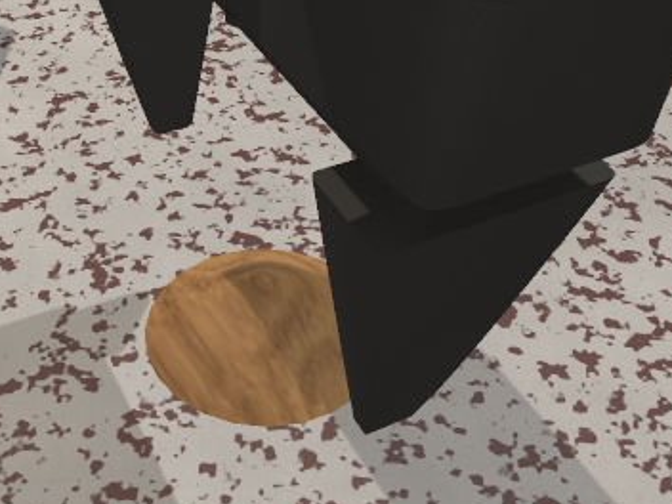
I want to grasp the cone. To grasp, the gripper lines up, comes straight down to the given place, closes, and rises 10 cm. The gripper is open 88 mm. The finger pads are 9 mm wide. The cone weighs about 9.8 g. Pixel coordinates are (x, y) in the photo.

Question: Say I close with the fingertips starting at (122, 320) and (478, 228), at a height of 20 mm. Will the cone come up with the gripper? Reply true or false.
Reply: false
